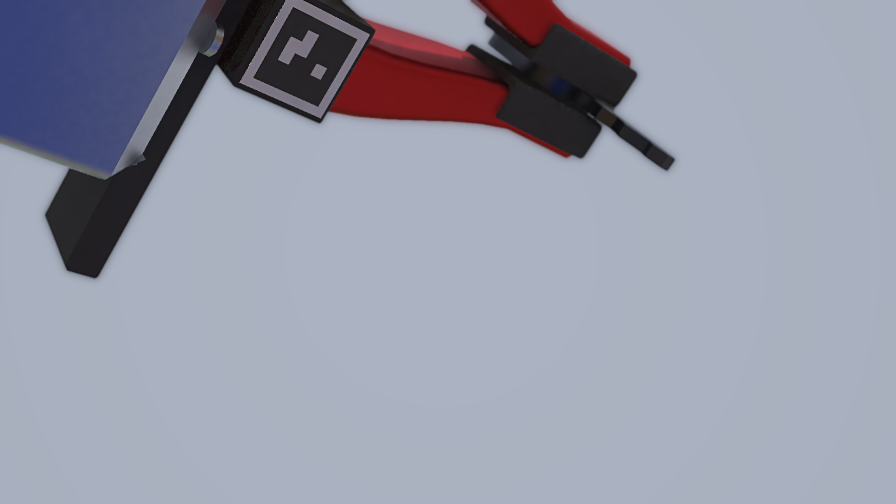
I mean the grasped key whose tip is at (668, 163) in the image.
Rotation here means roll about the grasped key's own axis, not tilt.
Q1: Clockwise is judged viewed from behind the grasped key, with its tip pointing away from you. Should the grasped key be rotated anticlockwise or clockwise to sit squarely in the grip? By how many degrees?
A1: Clockwise, 1°

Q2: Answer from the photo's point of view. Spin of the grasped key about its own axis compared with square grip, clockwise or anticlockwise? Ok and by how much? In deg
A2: Clockwise, 1°
